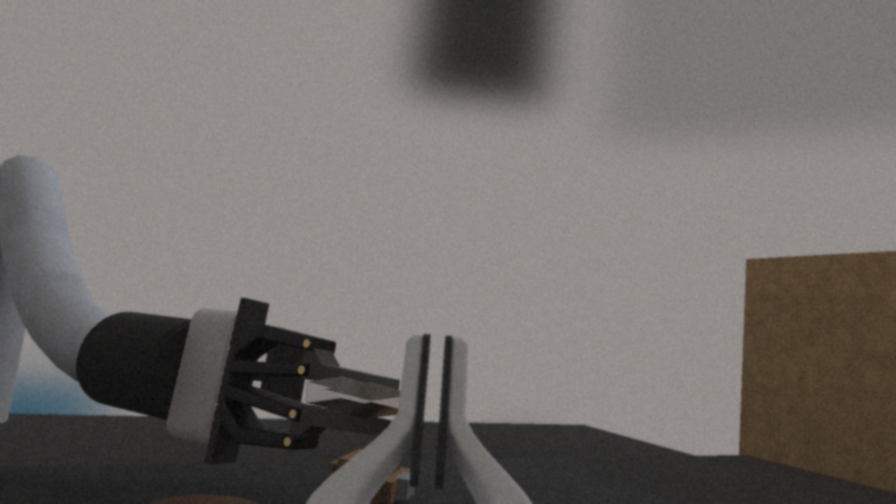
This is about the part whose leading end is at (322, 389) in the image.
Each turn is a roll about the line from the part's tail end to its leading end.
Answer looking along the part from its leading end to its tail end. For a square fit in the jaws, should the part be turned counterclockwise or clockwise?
clockwise
